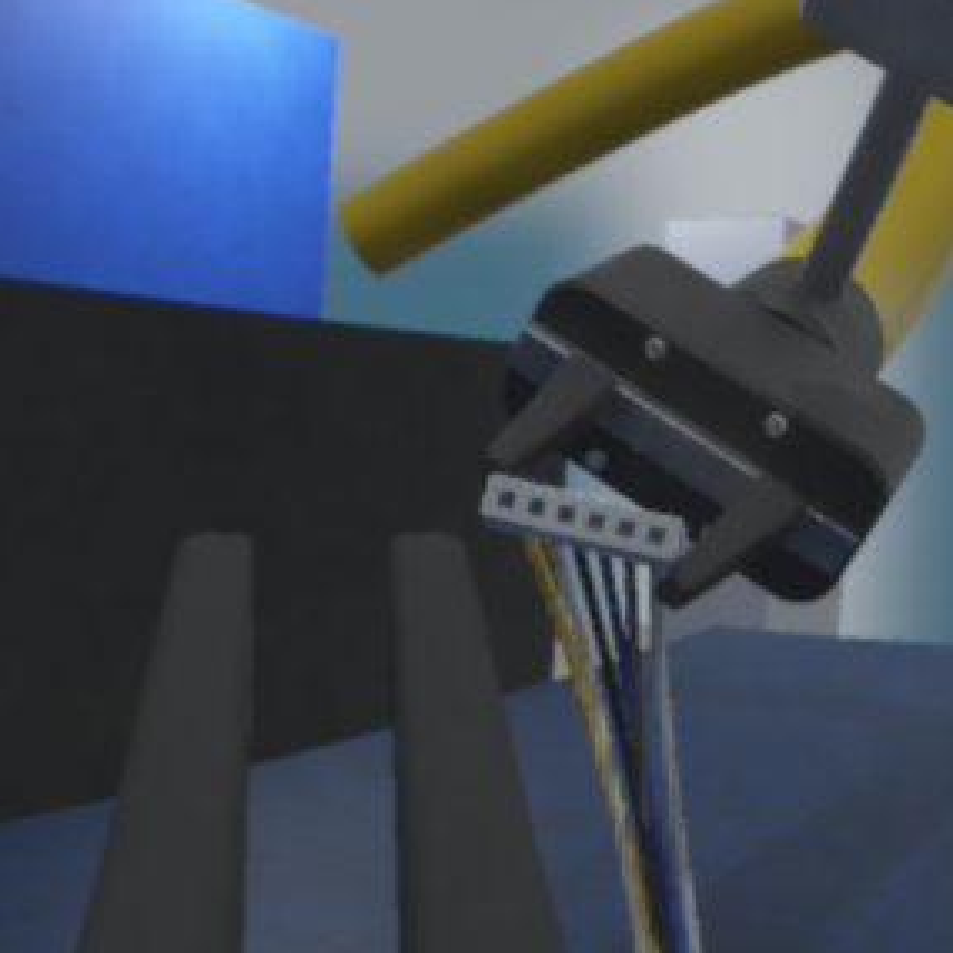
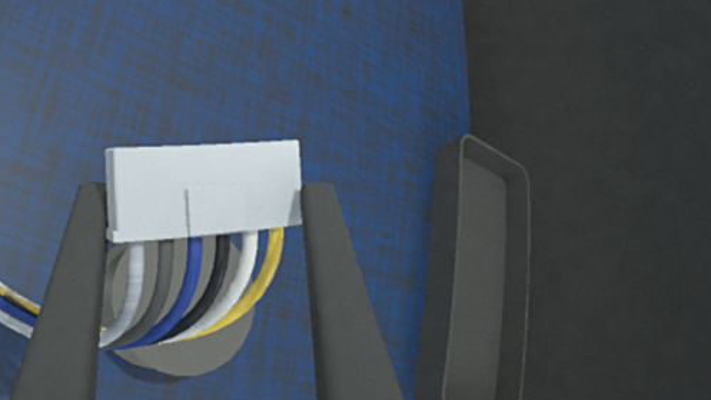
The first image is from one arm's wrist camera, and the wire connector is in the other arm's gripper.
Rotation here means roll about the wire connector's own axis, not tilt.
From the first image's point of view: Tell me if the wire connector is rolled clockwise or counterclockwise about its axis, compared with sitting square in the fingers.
counterclockwise
